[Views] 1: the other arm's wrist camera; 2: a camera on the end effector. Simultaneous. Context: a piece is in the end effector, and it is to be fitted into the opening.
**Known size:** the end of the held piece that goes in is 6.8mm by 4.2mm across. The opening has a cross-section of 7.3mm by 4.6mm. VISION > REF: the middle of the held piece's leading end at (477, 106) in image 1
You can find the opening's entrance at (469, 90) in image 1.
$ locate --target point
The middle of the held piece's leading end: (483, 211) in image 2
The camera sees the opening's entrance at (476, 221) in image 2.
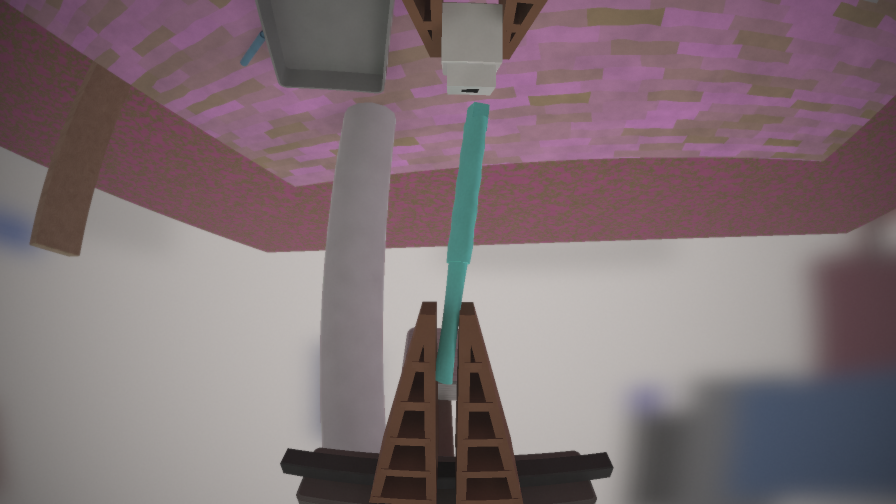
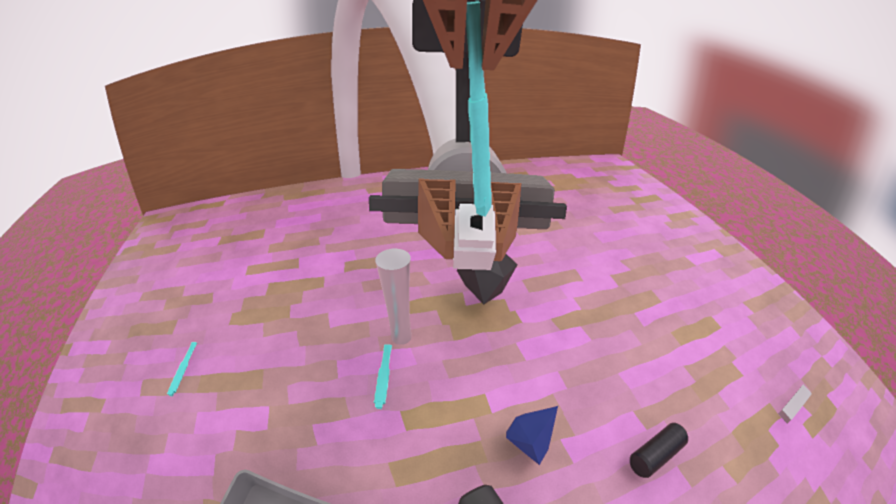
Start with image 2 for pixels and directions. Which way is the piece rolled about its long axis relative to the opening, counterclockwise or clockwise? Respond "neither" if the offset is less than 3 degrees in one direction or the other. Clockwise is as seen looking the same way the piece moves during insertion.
Clockwise
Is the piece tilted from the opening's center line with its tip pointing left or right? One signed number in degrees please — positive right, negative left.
10
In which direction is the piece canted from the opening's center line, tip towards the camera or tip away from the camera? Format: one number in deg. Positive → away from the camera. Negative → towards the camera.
-21
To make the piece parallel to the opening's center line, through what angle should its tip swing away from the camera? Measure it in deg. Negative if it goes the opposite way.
21
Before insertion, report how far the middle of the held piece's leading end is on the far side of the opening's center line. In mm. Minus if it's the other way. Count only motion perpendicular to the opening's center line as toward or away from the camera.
2.1
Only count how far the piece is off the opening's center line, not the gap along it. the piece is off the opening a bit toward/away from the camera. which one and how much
away, 2.1 mm
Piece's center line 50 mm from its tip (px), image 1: (454, 286)
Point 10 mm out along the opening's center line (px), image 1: (469, 124)
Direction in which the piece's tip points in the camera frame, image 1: [0.13, -0.98, 0.13]
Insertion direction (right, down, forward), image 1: [0.01, -0.97, -0.25]
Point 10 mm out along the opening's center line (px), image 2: (478, 207)
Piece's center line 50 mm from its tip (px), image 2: (476, 79)
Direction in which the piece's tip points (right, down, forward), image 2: [0.08, 0.75, 0.65]
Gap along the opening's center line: 4.8 mm
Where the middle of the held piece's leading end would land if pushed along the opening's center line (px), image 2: (482, 217)
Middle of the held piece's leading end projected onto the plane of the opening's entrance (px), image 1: (477, 90)
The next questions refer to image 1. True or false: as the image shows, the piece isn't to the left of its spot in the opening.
True
